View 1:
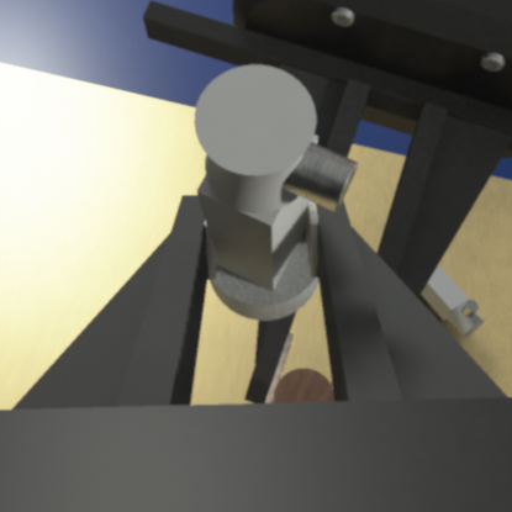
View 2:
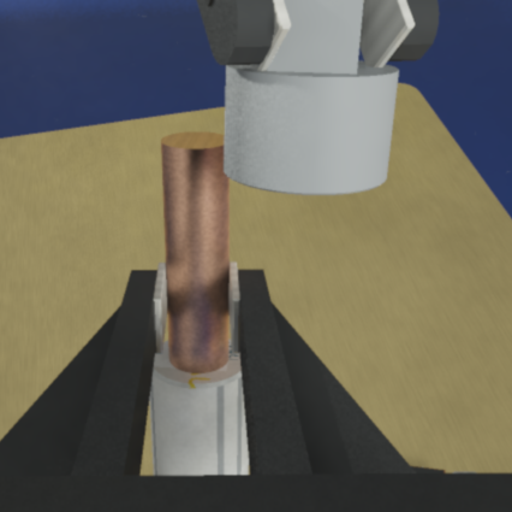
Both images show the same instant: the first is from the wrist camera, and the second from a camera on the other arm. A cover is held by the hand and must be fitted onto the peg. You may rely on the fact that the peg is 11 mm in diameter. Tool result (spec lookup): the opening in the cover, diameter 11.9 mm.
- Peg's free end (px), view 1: [304, 399]
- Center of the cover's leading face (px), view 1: [264, 264]
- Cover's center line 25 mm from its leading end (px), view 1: [261, 223]
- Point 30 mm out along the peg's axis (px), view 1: [319, 373]
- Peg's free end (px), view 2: [195, 139]
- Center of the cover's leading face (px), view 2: [304, 173]
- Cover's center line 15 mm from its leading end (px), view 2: [312, 55]
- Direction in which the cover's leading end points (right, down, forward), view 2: [-0.02, 0.92, 0.39]
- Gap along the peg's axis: 0.7 mm
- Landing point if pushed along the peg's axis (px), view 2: [303, 178]
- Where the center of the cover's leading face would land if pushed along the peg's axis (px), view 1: [264, 265]
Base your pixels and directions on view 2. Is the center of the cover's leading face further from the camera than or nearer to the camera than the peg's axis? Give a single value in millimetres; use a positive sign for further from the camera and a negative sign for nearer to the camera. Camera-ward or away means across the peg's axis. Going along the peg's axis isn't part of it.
-20.4
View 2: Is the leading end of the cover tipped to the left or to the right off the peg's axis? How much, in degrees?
1° left
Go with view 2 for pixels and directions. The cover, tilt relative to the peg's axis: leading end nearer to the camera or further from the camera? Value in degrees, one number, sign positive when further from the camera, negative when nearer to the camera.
-3
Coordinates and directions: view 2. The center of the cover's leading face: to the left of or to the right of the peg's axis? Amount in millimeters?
15.8 mm right
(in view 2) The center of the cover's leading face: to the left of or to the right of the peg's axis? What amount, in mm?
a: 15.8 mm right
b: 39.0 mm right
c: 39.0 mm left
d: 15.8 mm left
a
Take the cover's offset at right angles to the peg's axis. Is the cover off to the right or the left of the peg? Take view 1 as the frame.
It's off to the left.
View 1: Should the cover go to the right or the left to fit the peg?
It should go to the right.
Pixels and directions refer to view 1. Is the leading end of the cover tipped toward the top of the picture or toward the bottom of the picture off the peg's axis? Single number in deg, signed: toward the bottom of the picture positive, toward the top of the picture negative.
-2
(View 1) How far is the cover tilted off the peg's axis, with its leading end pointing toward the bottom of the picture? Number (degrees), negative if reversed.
-2
